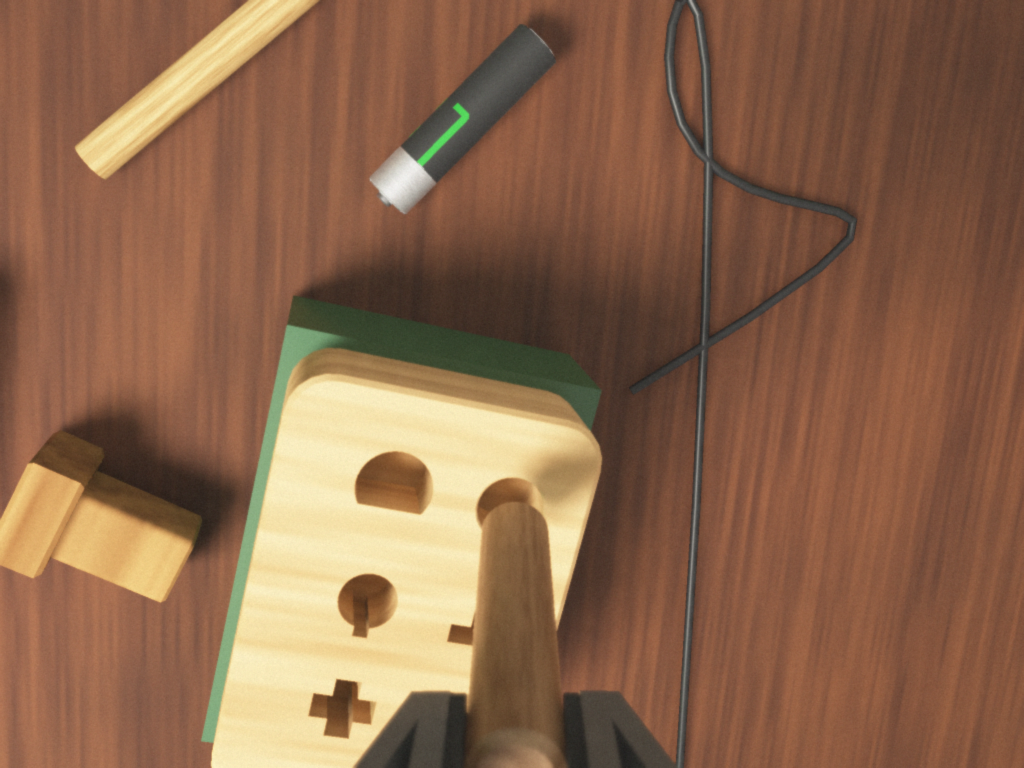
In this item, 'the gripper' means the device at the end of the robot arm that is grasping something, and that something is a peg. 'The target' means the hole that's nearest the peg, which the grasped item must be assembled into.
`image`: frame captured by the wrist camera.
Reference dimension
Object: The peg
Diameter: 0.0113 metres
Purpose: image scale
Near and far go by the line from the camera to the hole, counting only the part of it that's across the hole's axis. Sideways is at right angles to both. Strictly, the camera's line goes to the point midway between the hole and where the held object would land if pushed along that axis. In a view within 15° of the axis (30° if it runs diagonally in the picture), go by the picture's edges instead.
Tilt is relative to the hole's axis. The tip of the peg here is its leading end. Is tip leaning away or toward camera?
away
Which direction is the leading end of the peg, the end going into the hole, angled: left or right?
right
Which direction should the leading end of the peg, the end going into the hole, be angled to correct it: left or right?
left
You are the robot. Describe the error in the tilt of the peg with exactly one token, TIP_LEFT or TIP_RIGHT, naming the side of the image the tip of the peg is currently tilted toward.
TIP_RIGHT
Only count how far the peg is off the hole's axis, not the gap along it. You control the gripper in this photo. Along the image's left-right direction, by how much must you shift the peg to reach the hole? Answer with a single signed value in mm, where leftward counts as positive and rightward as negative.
-0.7 mm
